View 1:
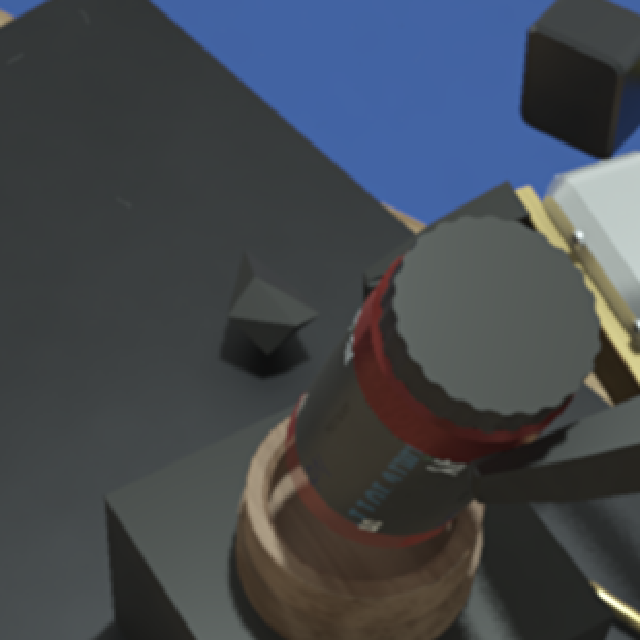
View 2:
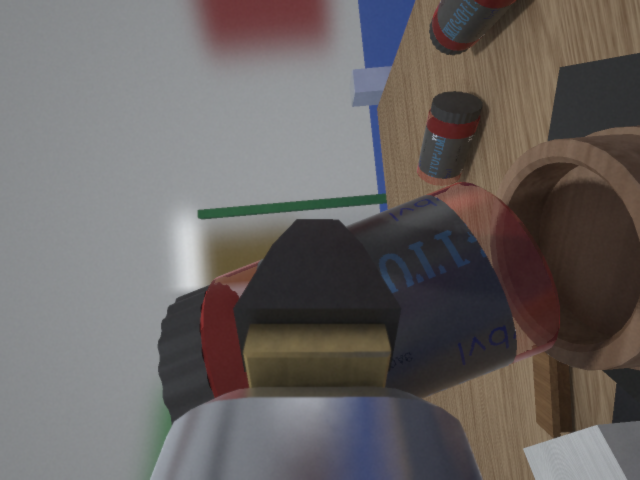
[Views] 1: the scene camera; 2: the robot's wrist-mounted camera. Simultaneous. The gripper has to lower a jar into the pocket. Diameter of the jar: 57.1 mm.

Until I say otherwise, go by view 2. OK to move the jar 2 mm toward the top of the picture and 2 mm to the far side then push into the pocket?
No. Tilt the jar's rear end 16 deg toward the top of the picture and 3 deg to the near side, pivoting on its leading end. Then make that move, and guide it straight in.
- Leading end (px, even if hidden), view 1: [377, 458]
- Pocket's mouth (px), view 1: [364, 494]
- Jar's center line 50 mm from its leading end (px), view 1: [432, 392]
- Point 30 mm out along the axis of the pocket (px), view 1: [372, 439]
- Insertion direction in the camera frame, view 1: [-0.02, 0.54, 0.84]
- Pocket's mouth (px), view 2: [547, 252]
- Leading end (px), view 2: [493, 262]
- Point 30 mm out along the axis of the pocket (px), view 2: [458, 260]
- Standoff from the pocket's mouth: 19 mm
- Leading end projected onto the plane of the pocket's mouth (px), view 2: [552, 256]
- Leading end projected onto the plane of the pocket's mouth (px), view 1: [371, 492]

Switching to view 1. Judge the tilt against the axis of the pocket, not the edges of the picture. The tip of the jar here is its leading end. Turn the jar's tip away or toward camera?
toward

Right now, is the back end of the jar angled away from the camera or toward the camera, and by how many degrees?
Toward the camera, 9 degrees
